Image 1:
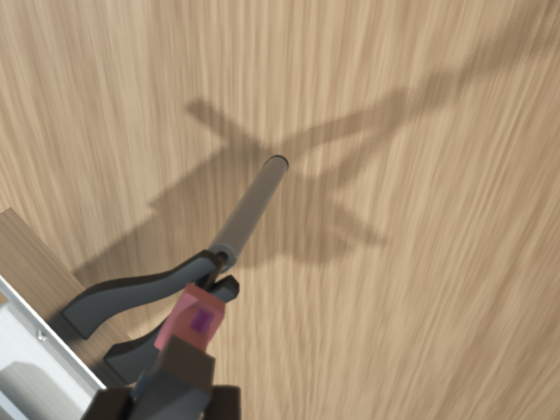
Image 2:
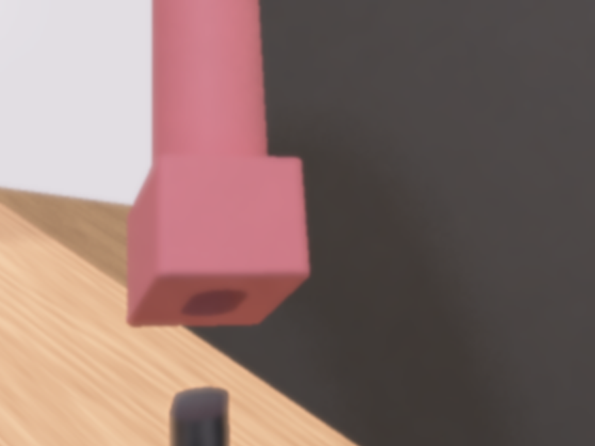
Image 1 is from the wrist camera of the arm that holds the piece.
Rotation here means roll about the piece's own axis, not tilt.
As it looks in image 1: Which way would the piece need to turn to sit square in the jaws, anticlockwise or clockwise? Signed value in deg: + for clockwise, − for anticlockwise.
-31
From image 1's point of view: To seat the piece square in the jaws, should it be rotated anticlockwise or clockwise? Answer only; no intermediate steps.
Anticlockwise
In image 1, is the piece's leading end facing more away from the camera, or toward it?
Away
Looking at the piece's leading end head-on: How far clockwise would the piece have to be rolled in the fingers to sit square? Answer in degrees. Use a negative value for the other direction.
31
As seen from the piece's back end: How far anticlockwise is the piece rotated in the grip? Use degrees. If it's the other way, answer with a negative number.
-31
